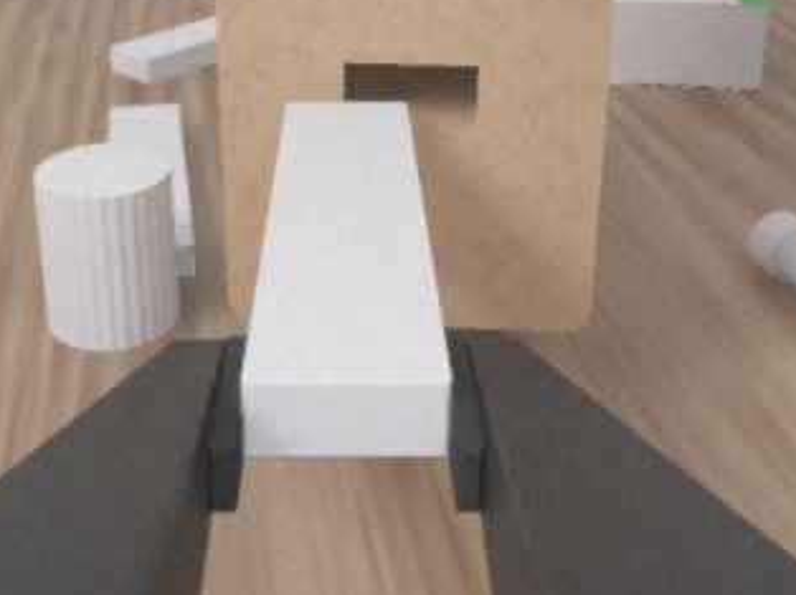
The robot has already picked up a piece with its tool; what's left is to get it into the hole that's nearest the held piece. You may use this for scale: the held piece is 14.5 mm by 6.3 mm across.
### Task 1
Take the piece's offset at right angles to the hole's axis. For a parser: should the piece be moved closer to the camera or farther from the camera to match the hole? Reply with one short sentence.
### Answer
It should be moved closer to the camera.

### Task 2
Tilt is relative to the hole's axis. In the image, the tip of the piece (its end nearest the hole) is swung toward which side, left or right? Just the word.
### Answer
left

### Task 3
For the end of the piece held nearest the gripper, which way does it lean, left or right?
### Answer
right

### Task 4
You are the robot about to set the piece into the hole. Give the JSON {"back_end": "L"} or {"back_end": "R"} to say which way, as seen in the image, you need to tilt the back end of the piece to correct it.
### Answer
{"back_end": "L"}

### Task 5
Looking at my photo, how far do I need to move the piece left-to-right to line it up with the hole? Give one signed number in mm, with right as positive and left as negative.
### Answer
+7 mm

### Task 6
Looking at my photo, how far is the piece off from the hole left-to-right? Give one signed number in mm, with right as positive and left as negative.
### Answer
-7 mm

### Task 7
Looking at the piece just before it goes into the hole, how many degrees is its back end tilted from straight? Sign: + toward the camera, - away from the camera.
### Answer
+5°

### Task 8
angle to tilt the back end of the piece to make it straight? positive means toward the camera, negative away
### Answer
-5°

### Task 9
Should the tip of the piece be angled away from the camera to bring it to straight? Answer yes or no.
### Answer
no
